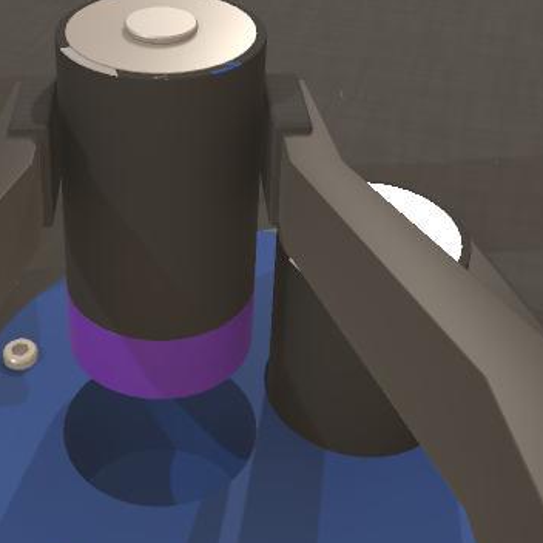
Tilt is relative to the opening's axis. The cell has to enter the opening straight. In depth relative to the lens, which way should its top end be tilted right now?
Toward the lens

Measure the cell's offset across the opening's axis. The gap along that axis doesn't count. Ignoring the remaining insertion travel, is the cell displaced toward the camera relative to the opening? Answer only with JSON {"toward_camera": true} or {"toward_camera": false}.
{"toward_camera": false}

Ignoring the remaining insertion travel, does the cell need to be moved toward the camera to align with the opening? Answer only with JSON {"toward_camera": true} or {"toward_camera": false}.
{"toward_camera": true}
